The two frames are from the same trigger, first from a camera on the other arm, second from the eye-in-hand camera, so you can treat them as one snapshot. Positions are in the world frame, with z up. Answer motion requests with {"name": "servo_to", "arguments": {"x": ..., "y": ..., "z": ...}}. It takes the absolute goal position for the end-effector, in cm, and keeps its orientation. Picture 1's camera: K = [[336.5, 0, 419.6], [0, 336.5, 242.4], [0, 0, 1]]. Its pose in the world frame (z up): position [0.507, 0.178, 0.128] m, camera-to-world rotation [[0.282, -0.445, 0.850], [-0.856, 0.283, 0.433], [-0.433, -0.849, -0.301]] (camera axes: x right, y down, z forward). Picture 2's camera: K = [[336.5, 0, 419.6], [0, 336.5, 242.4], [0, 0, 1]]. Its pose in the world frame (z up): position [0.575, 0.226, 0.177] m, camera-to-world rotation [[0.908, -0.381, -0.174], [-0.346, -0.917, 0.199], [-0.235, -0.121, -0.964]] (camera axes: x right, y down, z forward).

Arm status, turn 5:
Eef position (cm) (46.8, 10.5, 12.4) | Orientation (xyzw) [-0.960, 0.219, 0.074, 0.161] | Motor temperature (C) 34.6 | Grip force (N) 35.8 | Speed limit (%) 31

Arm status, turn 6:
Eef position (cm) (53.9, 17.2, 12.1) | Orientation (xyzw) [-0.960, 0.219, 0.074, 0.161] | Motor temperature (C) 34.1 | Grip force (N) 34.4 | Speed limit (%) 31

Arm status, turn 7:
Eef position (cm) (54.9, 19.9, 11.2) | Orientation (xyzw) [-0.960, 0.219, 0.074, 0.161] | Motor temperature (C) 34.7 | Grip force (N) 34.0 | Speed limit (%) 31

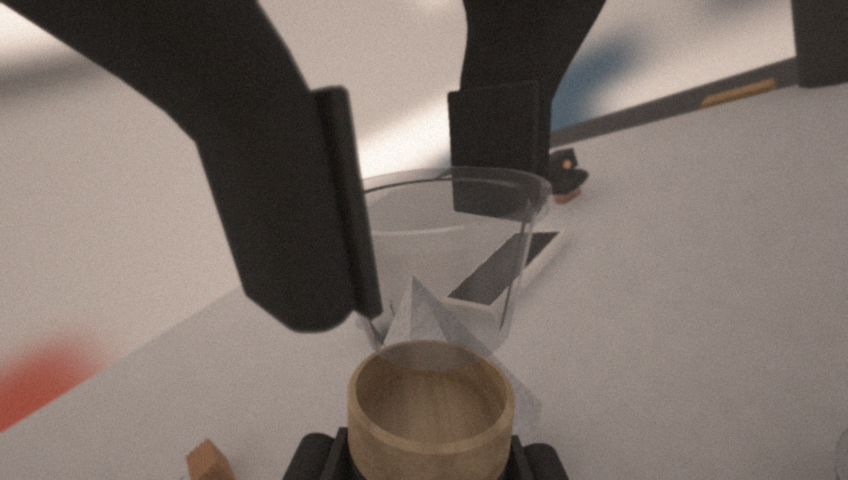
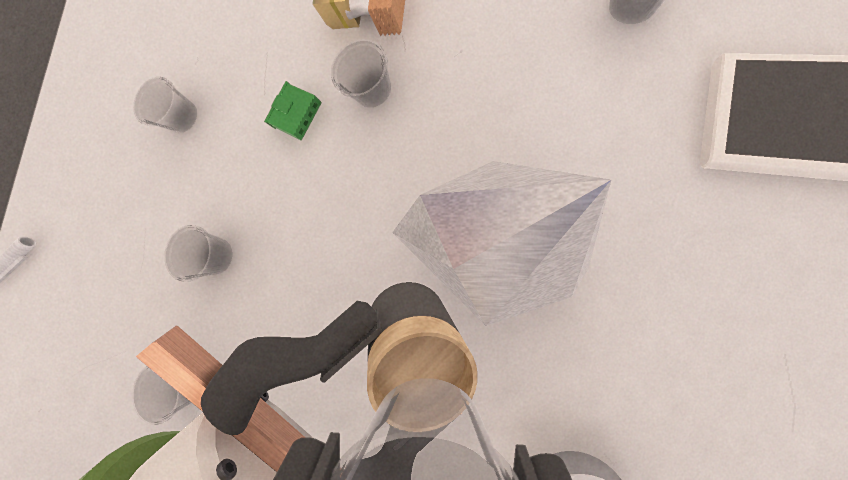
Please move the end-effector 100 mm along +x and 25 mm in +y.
{"name": "servo_to", "arguments": {"x": 64.9, "y": 22.4, "z": 11.2}}

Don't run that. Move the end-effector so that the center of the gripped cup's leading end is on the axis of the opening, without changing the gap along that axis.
{"name": "servo_to", "arguments": {"x": 55.1, "y": 20.0, "z": 11.2}}
